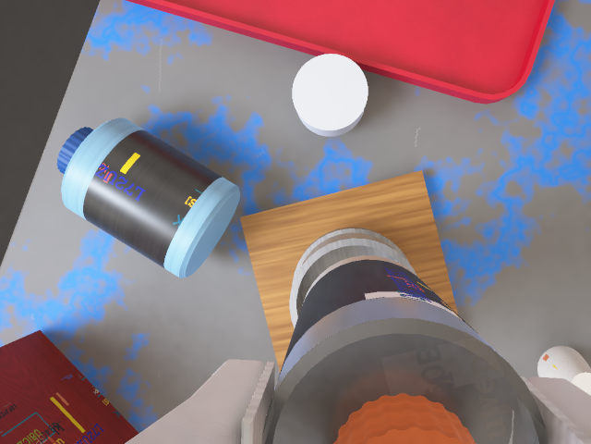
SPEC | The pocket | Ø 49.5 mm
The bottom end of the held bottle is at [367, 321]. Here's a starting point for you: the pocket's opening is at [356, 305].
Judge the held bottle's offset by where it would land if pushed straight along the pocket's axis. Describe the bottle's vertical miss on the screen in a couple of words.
Too far up

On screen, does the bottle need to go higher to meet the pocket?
No

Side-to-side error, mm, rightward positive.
3 mm

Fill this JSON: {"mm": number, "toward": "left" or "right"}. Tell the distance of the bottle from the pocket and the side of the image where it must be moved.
{"mm": 3, "toward": "left"}
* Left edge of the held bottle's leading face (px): [306, 320]
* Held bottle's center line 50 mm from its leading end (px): [379, 368]
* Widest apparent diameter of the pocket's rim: 121 px
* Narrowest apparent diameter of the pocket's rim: 118 px
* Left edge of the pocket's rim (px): [296, 304]
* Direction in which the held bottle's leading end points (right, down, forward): [0.08, -0.04, 1.00]

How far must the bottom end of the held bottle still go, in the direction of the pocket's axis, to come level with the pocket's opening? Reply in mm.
Can't tell exactly when looking along the axis: probably 14 to 36 mm. A look from the side would help.
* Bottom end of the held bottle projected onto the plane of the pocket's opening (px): [362, 303]
